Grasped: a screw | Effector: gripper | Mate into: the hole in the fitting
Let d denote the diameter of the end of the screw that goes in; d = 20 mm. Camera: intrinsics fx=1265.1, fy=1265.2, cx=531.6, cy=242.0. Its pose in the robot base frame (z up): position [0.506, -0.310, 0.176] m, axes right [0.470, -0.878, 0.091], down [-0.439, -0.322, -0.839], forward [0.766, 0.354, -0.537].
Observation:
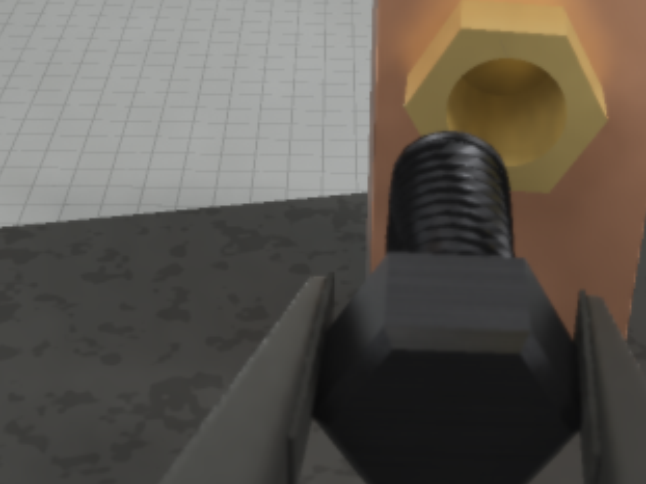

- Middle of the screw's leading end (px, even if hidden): [450, 178]
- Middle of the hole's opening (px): [506, 113]
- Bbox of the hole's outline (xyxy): [446, 58, 566, 166]
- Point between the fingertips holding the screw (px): [455, 306]
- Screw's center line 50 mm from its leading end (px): [450, 386]
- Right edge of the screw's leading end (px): [504, 178]
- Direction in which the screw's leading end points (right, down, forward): [-0.05, -0.60, 0.80]
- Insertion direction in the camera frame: [-0.03, -0.54, 0.84]
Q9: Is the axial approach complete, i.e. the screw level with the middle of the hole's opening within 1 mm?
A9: No
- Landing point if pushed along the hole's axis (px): [452, 127]
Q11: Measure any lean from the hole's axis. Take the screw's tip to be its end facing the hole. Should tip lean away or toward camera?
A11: away
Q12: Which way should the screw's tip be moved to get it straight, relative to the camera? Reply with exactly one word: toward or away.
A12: away
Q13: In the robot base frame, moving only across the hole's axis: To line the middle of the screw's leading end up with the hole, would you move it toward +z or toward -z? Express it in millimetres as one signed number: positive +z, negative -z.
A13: 3.3
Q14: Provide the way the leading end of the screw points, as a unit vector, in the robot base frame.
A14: [0.85, 0.52, 0.07]
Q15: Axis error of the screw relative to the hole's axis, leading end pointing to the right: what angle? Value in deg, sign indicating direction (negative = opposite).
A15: -1
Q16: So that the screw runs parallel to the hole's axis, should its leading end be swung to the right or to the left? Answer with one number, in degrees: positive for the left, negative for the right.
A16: -1
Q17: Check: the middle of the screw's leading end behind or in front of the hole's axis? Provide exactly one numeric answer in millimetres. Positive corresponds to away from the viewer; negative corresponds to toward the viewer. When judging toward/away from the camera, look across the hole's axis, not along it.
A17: 2.7
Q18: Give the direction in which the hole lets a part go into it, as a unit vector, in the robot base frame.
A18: [0.87, 0.50, 0.00]
